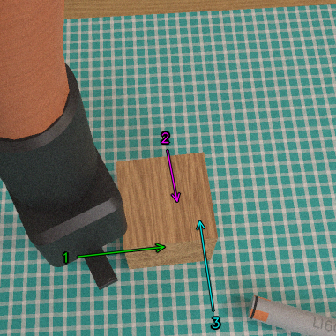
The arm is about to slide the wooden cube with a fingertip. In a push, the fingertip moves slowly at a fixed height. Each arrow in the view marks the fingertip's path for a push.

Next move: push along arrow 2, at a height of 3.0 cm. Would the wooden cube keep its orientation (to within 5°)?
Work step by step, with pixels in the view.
The push goes from [167, 150] to [177, 201].
In the view, it goes mostly down.
The center of mass is at [165, 213].
The push's line passes right of the center of mass.
Pushing down, right of the center of mass, turns it clockwise.
Answer: No.
